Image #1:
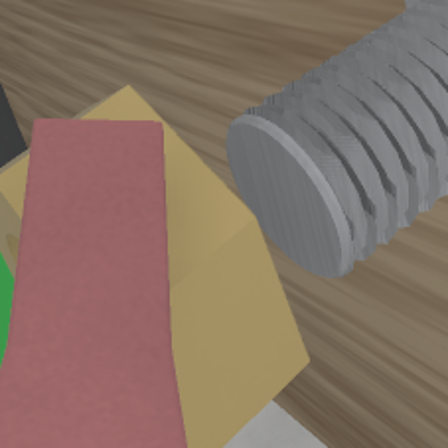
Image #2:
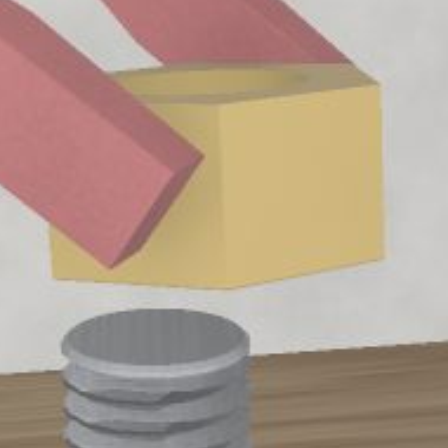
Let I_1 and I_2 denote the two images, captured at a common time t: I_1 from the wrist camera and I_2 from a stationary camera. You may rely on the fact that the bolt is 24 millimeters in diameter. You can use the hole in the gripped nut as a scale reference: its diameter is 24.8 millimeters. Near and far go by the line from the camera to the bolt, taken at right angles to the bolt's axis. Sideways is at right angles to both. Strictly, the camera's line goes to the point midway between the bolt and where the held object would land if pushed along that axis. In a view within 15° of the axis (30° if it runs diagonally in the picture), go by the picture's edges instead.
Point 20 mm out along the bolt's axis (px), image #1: [156, 285]
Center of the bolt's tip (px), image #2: [156, 335]
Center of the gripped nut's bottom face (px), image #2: [213, 250]
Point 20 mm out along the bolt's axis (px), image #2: [153, 176]
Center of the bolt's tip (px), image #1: [279, 198]
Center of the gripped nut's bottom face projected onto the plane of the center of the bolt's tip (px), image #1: [246, 178]
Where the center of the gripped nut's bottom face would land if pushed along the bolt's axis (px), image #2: [214, 333]
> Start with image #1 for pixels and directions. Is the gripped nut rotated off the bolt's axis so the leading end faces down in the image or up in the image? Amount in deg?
Up, 5°
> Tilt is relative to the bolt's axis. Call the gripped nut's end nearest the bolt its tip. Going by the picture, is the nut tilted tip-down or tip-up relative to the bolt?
tip-up
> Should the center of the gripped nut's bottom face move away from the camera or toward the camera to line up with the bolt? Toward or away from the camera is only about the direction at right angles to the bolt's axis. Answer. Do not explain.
Toward
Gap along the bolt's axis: 1.1 cm
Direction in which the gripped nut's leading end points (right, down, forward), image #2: [0.04, 0.96, 0.27]
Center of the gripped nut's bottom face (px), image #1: [186, 219]
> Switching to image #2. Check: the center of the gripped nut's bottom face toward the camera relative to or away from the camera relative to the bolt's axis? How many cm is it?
Away, 0.1 cm
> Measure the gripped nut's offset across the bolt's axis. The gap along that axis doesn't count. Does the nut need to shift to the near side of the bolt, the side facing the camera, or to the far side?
near
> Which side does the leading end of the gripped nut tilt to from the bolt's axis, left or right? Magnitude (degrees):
Right, 2°
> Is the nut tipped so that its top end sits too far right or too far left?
left
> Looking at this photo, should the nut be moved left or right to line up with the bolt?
It should be moved left.
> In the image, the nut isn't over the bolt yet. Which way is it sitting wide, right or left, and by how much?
Right, 7 mm
